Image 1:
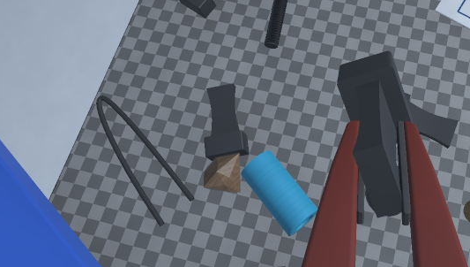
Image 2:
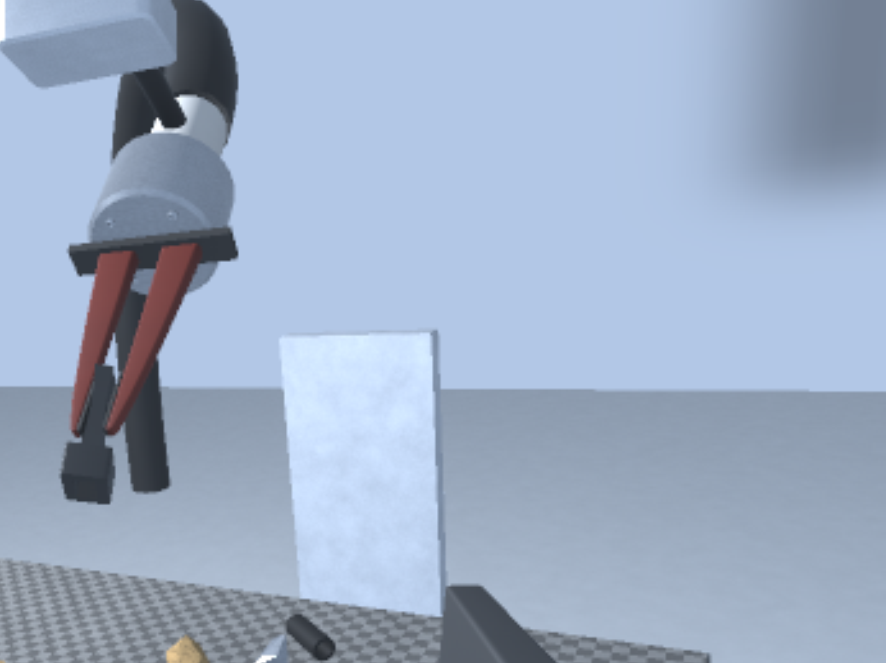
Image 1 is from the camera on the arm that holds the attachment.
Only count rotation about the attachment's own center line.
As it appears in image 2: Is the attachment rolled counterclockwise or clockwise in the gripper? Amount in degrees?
Clockwise, 19 degrees

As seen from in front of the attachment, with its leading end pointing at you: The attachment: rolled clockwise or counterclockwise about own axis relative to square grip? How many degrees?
Clockwise, 19 degrees

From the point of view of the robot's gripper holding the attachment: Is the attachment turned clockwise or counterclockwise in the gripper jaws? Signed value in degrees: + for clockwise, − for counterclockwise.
-19
